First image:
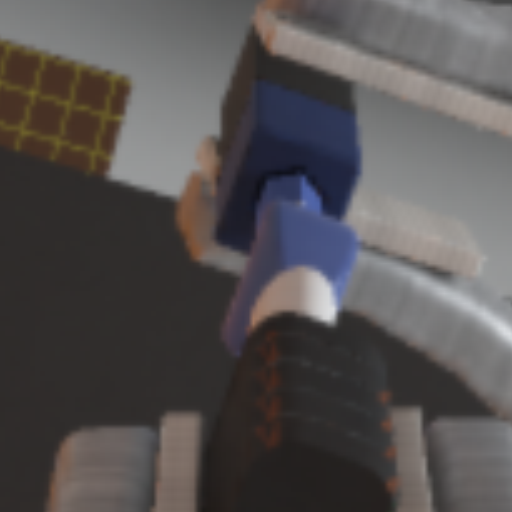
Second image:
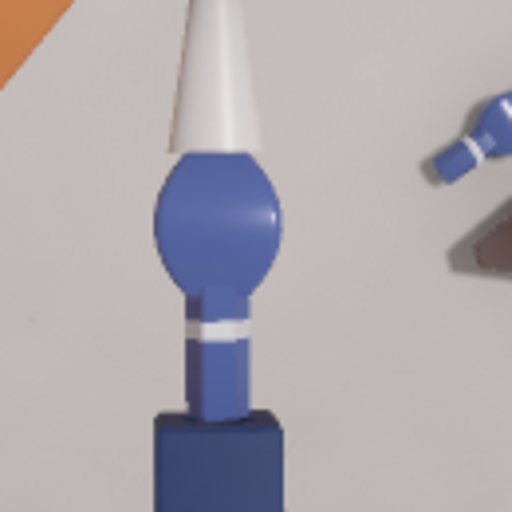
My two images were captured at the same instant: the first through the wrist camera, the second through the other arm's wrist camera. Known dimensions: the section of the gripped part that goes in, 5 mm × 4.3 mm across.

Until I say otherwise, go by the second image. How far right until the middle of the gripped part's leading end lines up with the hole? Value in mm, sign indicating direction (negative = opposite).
-0.1
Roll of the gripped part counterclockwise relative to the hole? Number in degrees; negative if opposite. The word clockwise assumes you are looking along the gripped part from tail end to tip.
0
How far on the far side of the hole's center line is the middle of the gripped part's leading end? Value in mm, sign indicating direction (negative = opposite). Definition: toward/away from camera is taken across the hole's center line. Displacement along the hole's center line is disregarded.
0.0
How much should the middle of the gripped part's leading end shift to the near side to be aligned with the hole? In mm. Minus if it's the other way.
0.0
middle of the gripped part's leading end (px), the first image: (288, 203)
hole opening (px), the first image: (288, 204)
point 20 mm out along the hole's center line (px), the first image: (291, 323)
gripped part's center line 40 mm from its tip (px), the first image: (296, 479)
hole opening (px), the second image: (216, 418)
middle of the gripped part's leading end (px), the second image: (218, 416)
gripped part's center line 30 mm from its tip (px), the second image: (215, 28)
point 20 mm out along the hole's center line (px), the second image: (214, 156)
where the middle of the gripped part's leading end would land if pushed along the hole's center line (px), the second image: (218, 418)
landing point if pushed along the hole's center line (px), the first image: (288, 202)
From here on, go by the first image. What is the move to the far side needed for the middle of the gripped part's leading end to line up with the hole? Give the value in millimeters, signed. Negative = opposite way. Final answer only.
0.1
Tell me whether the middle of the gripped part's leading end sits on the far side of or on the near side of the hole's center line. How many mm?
near side, 0.1 mm
